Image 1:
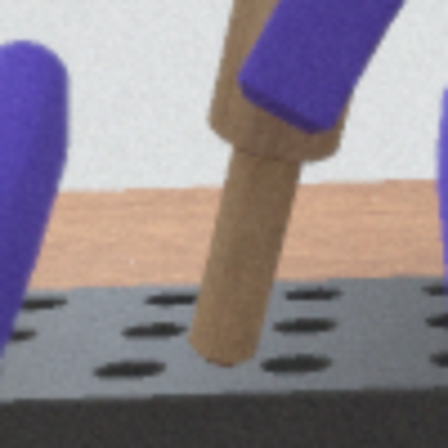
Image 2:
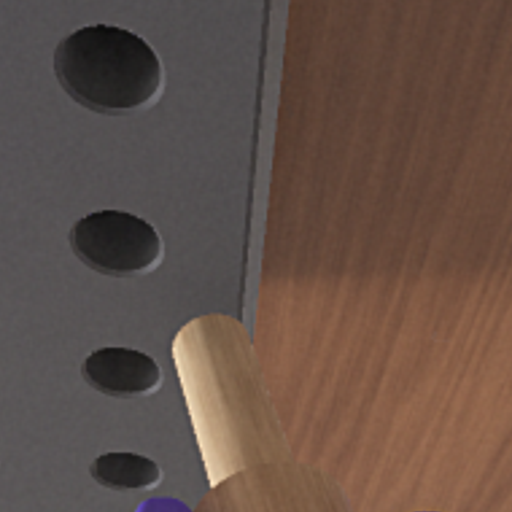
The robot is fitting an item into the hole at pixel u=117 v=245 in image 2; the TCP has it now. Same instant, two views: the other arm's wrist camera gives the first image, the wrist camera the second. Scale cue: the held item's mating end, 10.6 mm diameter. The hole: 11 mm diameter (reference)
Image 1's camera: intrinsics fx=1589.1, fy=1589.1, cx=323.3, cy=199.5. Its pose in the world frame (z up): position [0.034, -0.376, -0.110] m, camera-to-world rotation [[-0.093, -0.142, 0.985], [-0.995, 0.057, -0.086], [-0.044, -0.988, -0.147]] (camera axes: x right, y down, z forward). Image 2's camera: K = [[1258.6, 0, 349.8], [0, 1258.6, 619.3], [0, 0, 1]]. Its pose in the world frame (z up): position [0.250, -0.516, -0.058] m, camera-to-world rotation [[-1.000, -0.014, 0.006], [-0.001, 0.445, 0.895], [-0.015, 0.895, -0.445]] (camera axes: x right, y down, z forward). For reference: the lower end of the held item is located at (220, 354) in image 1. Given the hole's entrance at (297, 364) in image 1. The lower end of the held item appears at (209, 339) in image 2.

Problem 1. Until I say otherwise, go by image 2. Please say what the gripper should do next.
Tilt the item's rear end 13° left and 18° to the far side, pivoting on its tip. Shift the item 13.2 mm left and 10.0 mm to the near side. Then slide it straight in.
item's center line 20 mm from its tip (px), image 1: (247, 239)
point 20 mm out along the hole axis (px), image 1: (291, 241)
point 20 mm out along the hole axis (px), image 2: (101, 370)
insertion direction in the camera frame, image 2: [0.02, -0.90, 0.45]
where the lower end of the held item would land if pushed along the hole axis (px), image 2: (211, 310)
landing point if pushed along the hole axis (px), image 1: (221, 387)
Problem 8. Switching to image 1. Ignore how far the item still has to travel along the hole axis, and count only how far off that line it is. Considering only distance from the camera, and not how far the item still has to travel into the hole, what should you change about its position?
Move it farther from the camera
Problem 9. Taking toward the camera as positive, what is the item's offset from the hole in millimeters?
11.5 mm
